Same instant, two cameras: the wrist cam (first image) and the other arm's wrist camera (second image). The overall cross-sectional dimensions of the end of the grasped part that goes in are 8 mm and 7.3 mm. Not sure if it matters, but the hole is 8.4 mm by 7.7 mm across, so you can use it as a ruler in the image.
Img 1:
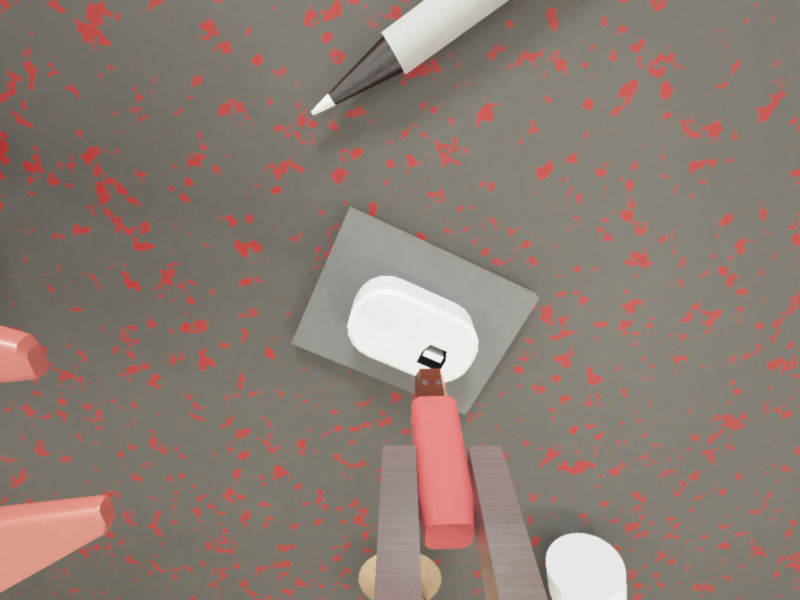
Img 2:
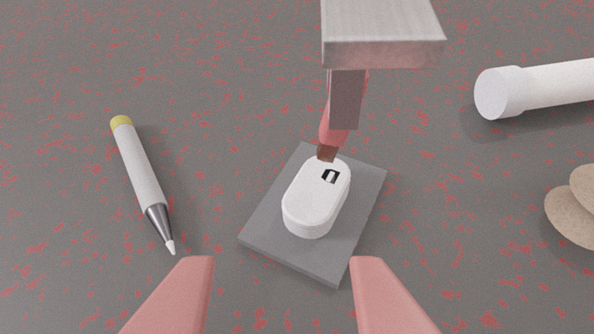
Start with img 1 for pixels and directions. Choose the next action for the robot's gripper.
Tilt the grasped part's back end 13° nearer to the camera, pivoting on its leading end. Turn it 25° clockwise, as seen from its back end. Move the grasped part 1.9 mm to the right and 3.7 mm further from the camera. Then slide it straight in.
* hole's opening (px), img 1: [433, 357]
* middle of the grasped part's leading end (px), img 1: [429, 377]
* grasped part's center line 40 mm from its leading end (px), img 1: [446, 511]
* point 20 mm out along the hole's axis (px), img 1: [437, 392]
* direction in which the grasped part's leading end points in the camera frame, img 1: [-0.04, -0.56, 0.83]
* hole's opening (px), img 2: [330, 175]
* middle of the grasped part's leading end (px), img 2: [324, 155]
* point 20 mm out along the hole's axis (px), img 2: [332, 148]
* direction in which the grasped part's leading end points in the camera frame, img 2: [-0.18, 0.64, 0.74]
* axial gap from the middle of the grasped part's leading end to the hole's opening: 17.6 mm
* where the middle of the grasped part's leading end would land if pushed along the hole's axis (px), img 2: [323, 179]
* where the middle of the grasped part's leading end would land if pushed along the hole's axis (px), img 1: [426, 348]
